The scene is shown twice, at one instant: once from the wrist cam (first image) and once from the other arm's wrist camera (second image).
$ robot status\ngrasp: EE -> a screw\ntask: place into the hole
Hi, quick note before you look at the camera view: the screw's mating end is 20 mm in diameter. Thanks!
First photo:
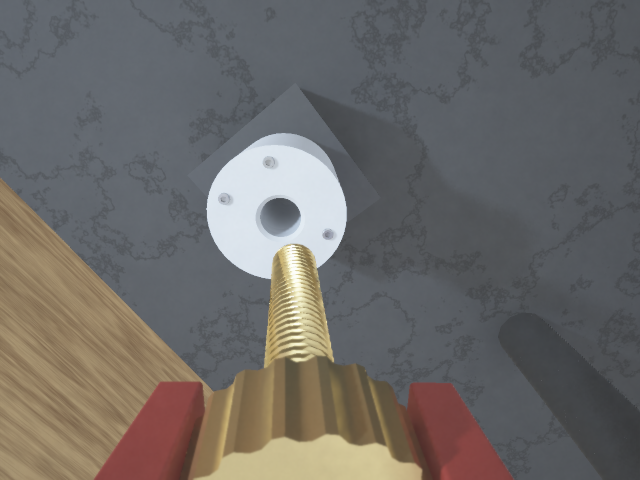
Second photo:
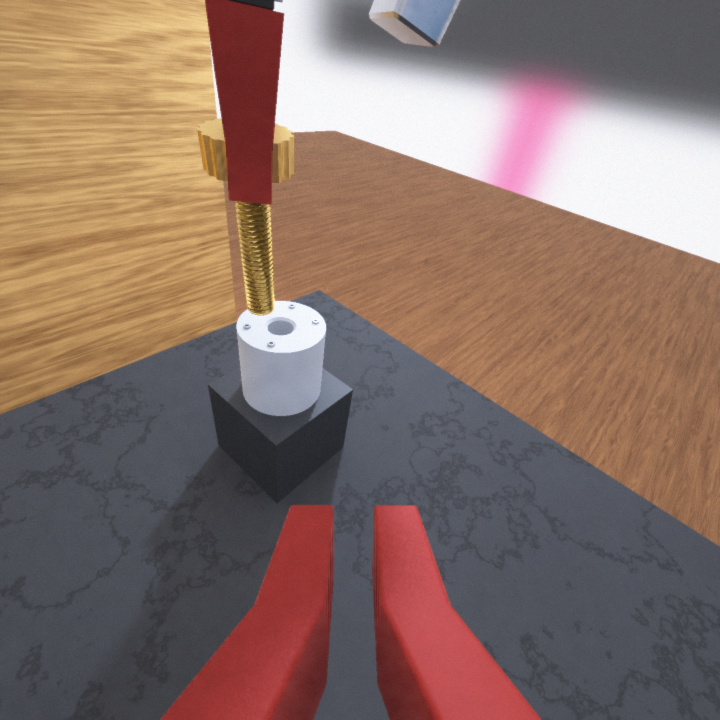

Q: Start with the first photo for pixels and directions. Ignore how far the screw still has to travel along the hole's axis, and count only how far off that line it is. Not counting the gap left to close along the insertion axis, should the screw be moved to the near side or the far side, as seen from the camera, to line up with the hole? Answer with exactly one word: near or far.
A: near

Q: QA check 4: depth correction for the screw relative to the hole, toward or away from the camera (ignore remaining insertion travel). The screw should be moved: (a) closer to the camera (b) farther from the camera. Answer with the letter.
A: a

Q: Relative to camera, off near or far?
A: Far

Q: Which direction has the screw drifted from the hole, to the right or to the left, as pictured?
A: It has drifted to the right.

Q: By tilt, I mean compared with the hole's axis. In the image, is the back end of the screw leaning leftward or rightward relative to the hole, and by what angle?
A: Rightward, 4°

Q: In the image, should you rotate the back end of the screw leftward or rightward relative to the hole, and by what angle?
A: Leftward, 4°
